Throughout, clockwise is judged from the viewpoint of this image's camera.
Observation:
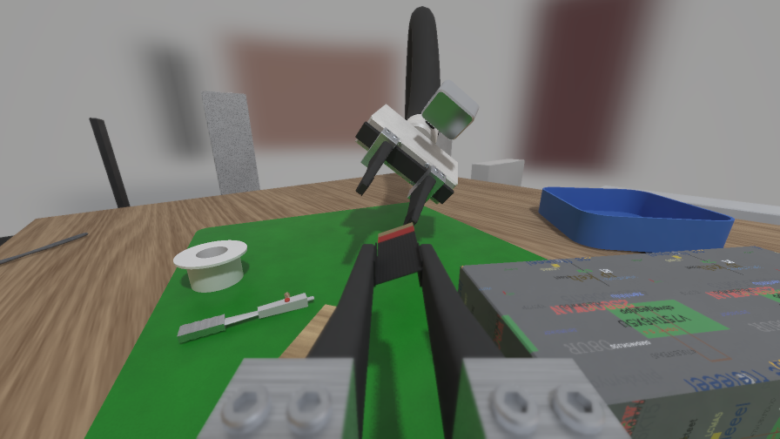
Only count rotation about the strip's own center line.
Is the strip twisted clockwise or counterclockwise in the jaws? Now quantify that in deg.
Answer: 20 degrees counterclockwise
